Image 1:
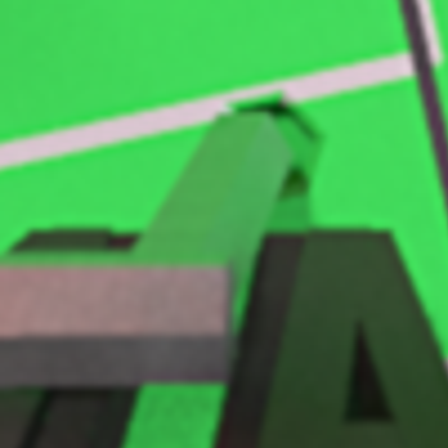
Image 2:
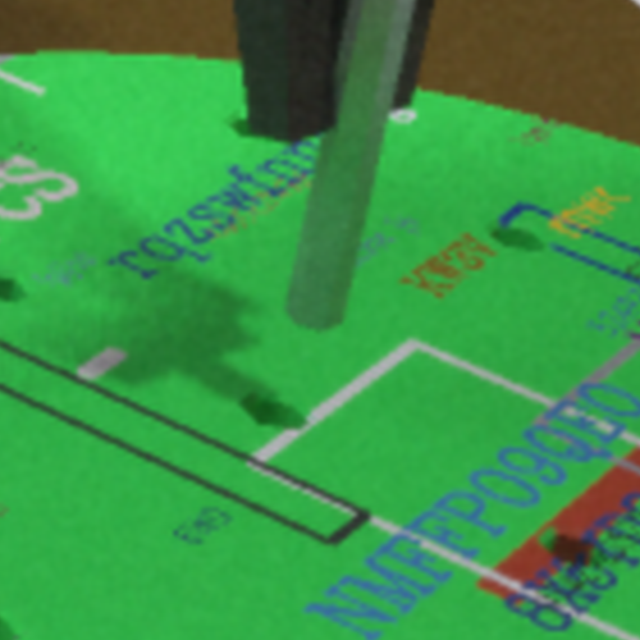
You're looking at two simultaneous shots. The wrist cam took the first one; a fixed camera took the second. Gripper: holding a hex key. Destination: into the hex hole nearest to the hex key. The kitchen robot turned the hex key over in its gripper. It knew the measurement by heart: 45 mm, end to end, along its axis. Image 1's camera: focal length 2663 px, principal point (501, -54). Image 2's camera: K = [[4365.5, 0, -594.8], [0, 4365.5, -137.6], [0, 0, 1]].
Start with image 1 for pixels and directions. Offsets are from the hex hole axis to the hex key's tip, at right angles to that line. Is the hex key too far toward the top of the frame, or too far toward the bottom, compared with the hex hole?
Too far toward the top
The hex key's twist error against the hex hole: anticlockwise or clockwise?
The twist error is clockwise.
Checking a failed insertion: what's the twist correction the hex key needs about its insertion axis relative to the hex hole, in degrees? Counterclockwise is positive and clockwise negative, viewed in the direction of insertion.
13°
